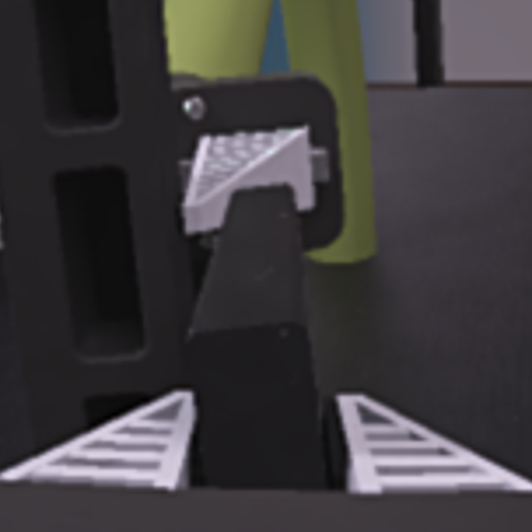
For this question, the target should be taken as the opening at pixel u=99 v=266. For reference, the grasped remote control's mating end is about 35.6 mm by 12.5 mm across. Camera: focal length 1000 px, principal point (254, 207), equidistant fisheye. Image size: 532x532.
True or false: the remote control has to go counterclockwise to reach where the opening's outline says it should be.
False.
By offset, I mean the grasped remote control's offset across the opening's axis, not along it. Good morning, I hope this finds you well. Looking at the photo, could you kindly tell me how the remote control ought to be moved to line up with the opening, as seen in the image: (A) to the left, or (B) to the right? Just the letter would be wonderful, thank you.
A
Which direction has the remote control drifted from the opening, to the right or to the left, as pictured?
It has drifted to the right.
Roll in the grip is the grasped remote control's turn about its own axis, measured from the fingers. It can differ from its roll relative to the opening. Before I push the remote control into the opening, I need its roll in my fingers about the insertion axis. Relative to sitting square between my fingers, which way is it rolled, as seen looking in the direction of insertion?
Counterclockwise
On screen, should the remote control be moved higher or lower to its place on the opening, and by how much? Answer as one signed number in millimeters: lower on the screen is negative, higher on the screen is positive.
+1.6 mm
